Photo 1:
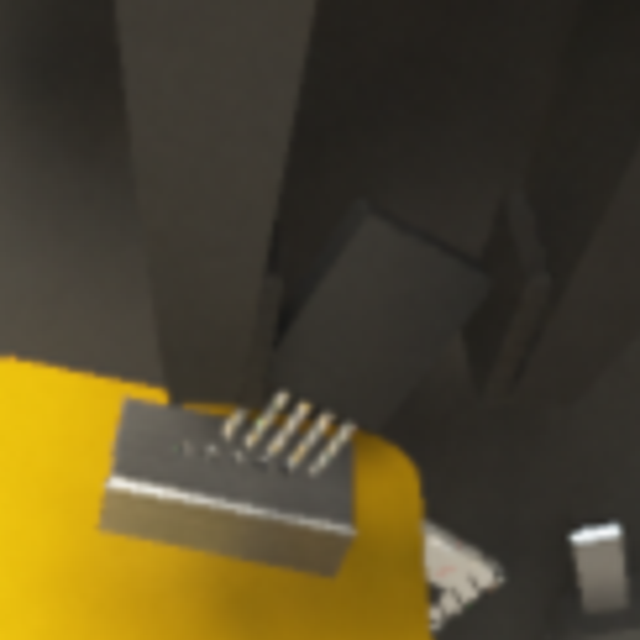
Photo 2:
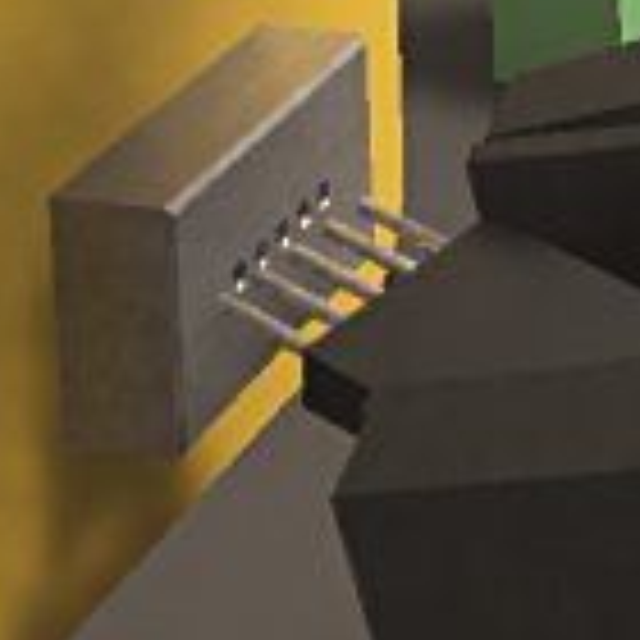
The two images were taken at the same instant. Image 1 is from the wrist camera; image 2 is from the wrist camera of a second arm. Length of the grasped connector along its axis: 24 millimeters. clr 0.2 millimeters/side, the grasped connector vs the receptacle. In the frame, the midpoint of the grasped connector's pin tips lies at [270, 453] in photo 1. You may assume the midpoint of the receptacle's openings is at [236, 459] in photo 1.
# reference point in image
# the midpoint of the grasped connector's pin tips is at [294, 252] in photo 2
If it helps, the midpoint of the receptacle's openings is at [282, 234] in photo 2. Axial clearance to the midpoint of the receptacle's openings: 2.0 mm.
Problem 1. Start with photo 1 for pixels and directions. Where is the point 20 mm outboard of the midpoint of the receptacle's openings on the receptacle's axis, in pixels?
[292, 282]
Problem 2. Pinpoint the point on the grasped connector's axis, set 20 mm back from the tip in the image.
[399, 279]
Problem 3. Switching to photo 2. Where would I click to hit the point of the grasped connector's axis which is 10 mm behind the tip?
[442, 331]
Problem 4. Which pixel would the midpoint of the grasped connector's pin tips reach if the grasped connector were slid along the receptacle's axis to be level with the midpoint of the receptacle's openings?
[258, 248]
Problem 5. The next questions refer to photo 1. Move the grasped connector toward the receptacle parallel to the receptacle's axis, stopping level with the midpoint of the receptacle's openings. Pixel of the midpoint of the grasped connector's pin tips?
[265, 469]
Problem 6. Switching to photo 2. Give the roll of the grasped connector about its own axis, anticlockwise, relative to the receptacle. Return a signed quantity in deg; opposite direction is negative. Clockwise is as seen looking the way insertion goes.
9
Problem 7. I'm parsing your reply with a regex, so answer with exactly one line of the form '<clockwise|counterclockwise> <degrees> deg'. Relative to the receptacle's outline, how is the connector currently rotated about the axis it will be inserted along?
counterclockwise 9 deg
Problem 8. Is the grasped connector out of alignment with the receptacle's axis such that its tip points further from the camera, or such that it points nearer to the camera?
further
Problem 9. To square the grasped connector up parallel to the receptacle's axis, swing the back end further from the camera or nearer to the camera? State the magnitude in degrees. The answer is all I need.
further, 12 degrees
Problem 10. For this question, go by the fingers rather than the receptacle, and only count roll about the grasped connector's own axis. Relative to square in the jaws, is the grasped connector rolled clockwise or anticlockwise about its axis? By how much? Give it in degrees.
anticlockwise, 4 degrees
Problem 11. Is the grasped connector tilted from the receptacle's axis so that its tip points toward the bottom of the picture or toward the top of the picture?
up
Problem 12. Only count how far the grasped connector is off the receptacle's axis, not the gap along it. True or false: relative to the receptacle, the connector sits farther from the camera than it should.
False
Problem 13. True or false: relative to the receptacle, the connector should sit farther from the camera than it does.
True
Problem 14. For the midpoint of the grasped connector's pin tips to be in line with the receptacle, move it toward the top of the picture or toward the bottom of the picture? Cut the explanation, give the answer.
up
